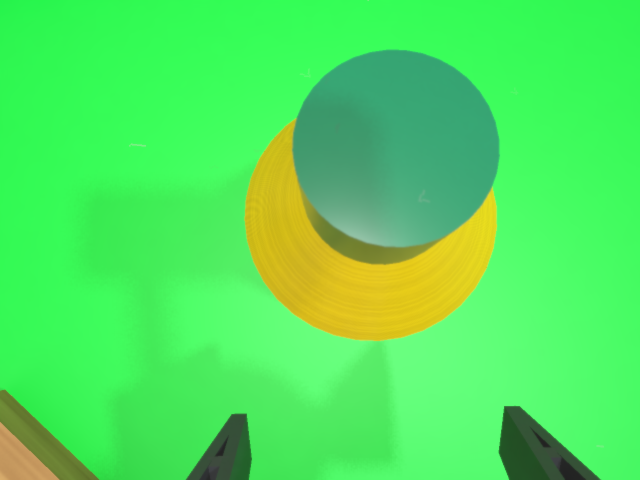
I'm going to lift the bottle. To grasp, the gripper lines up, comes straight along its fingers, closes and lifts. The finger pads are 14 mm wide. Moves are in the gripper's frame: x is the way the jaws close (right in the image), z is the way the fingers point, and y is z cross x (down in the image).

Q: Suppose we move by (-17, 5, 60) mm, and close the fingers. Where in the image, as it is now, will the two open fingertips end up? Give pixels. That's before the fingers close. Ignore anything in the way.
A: (227, 328) and (395, 322)

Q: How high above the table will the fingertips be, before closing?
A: 23 mm

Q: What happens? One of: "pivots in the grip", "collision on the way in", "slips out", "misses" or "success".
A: collision on the way in

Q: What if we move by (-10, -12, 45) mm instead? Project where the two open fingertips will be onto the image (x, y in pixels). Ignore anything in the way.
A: (234, 305) and (423, 299)
